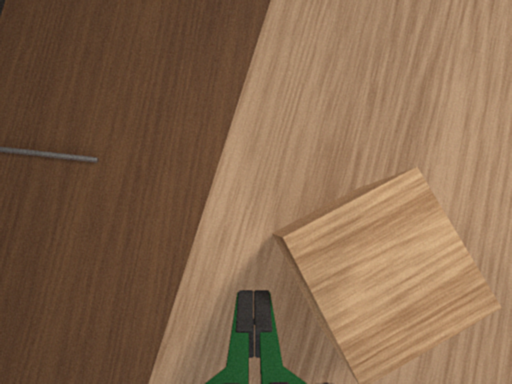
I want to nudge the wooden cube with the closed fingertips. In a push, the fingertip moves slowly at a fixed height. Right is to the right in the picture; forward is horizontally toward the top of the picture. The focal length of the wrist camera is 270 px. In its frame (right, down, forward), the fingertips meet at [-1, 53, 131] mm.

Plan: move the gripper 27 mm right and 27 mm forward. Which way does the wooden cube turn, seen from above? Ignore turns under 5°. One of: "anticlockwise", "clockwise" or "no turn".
clockwise
